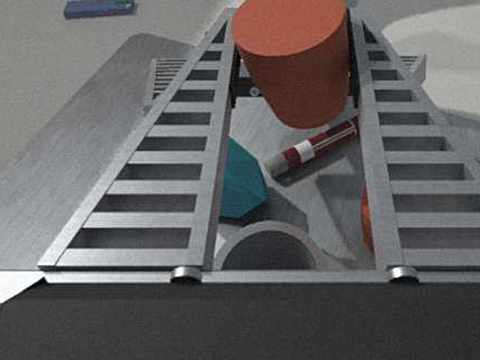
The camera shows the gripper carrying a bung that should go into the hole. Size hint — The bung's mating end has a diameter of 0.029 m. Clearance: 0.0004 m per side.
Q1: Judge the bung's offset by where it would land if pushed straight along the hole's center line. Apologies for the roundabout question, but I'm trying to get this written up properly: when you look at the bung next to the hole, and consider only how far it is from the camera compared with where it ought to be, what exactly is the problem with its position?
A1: It's too far from the camera
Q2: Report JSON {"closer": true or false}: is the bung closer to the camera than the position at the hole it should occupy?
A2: {"closer": false}
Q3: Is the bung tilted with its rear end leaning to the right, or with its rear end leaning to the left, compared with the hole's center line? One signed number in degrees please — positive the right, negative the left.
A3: -11
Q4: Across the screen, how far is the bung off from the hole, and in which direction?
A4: 13 mm to the right
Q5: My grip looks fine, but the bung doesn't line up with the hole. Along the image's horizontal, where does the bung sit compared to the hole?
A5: To the right of it.
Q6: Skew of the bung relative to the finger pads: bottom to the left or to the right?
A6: Right
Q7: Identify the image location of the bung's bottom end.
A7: [309, 98]
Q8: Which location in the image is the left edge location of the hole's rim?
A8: [218, 279]
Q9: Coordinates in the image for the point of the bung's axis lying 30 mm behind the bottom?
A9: [289, 24]
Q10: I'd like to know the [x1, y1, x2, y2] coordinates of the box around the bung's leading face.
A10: [272, 70, 347, 129]
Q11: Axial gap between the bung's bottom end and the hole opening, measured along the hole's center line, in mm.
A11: 38 mm
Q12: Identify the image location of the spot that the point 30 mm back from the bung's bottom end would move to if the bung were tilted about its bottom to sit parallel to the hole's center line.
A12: [311, 22]
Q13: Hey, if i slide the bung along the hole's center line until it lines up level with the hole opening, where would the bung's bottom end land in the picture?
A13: [307, 171]
